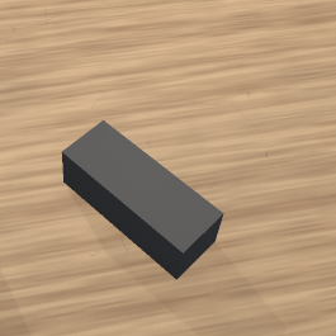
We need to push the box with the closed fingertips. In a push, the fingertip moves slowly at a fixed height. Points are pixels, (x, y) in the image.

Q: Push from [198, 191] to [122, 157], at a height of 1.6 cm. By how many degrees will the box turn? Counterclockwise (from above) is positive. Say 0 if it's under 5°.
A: 9
